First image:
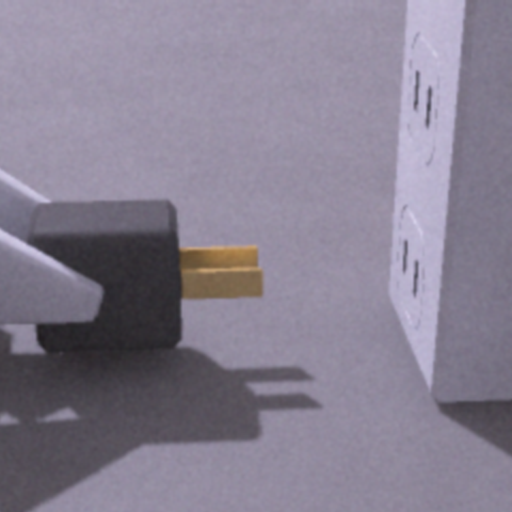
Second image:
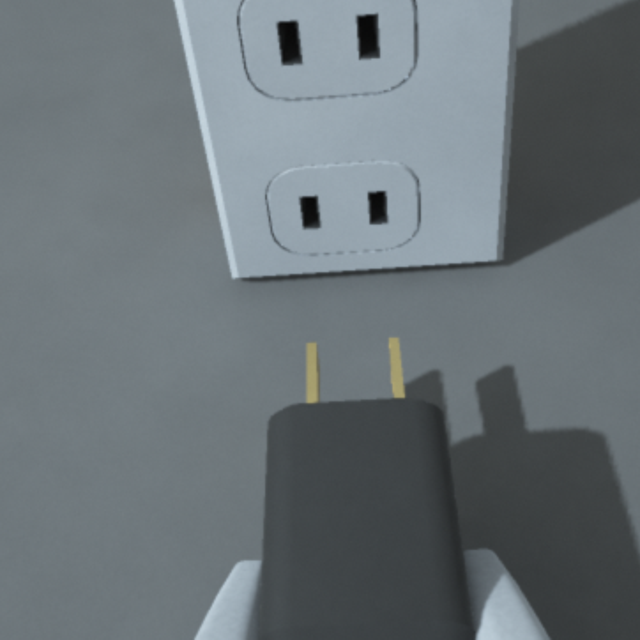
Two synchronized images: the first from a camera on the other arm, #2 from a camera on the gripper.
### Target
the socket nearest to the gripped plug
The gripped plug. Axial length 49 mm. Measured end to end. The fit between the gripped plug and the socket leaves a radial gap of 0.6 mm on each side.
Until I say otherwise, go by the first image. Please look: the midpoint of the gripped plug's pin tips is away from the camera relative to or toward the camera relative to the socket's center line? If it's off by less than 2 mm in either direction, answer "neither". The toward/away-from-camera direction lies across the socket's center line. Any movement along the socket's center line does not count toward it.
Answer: neither
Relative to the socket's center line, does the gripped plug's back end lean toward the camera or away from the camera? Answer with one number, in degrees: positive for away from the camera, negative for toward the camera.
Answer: 0
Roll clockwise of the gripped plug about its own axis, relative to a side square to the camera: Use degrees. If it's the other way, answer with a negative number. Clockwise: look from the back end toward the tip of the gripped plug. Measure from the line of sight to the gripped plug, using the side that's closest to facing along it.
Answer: 22
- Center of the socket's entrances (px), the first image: (410, 267)
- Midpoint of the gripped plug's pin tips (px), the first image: (260, 271)
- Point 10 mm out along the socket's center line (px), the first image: (366, 268)
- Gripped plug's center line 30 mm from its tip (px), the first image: (123, 275)
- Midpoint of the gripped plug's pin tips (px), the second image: (353, 351)
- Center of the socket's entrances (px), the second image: (344, 210)
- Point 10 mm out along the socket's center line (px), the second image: (346, 247)
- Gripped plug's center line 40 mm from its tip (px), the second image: (367, 612)
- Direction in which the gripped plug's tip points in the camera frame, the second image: [0.00, -0.63, 0.78]
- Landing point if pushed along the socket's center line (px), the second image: (345, 208)
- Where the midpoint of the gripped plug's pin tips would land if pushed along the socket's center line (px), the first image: (410, 266)
